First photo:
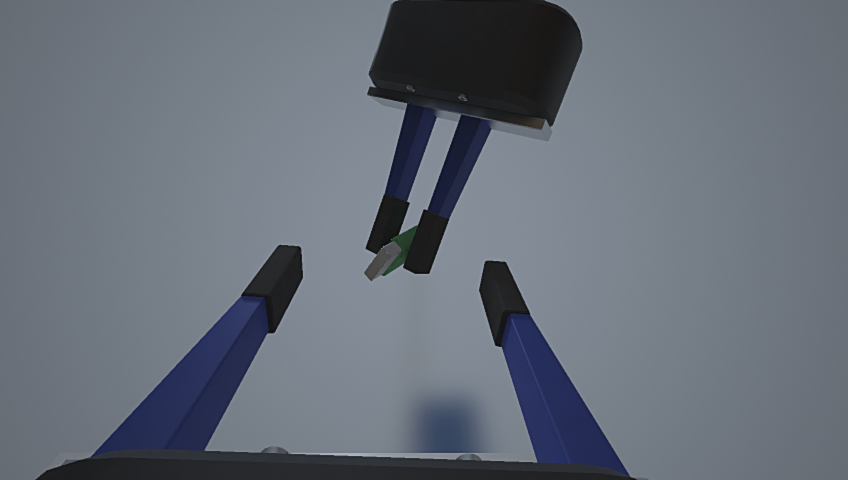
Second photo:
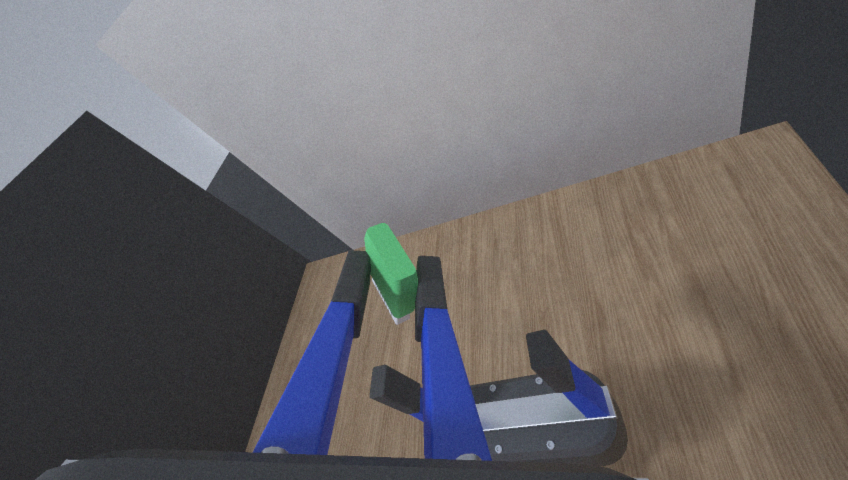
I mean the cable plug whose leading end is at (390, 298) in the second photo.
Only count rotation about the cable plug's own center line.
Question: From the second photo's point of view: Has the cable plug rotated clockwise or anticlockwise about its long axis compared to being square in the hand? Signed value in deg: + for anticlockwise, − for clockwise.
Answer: 31
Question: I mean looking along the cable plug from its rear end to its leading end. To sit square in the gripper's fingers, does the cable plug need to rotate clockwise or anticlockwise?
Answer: clockwise
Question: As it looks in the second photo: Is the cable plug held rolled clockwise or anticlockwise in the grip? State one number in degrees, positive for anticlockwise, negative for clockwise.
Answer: 31
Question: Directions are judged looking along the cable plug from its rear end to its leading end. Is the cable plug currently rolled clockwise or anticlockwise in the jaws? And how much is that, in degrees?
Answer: 31° anticlockwise
